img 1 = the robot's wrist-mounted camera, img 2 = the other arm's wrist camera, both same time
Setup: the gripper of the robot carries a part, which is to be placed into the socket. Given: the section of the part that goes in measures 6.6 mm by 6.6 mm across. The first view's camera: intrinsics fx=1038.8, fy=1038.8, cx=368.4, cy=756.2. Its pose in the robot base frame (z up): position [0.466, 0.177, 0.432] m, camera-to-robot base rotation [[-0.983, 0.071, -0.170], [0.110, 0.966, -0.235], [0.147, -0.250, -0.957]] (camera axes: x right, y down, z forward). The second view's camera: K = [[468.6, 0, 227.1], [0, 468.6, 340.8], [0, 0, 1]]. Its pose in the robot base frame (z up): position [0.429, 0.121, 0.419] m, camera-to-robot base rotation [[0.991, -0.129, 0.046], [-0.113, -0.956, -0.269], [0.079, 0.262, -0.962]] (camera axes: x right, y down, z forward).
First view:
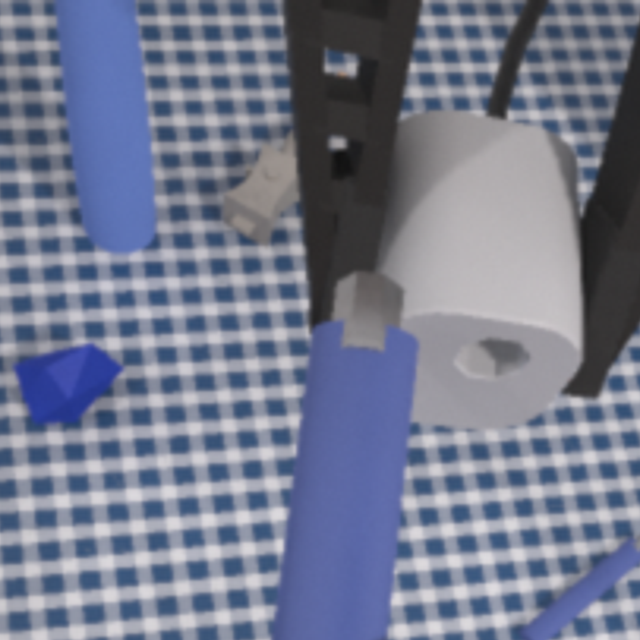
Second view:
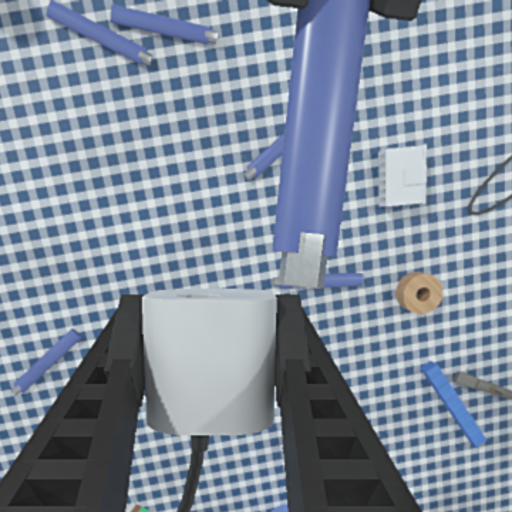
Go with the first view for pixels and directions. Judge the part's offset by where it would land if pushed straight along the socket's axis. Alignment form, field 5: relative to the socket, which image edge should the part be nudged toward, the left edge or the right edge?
Right edge
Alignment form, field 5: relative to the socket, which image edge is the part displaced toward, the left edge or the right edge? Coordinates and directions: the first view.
Left edge
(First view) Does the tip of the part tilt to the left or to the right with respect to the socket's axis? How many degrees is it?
5° right
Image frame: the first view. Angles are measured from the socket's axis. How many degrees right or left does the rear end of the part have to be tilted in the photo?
5° right.
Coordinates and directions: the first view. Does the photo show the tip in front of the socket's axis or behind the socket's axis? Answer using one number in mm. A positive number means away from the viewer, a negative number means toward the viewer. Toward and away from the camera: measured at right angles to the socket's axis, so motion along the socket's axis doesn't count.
-17
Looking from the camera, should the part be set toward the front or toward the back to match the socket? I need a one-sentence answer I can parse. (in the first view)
It should be set toward the back.
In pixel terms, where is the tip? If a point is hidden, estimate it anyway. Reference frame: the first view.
[370, 293]
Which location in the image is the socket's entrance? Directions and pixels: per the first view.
[492, 359]
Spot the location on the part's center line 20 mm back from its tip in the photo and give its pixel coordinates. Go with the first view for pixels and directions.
[348, 480]
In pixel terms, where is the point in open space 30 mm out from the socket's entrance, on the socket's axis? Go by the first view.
[493, 611]
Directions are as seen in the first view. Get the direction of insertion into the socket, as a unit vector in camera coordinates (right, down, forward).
[0.02, -0.98, 0.18]
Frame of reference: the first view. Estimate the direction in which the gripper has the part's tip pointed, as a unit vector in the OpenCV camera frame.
[0.11, -0.97, 0.19]
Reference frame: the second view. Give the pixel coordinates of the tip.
[300, 286]
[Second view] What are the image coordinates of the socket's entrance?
[198, 295]
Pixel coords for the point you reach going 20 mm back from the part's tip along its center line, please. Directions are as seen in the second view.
[316, 153]
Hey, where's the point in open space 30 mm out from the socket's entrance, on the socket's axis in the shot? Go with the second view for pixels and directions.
[196, 122]
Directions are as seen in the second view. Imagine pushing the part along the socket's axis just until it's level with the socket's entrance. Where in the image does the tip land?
[300, 302]
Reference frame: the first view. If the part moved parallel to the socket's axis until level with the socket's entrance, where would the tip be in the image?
[371, 269]
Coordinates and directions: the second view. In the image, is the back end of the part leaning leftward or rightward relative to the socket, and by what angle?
Rightward, 5°
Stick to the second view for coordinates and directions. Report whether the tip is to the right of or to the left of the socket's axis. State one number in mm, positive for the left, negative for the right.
-18
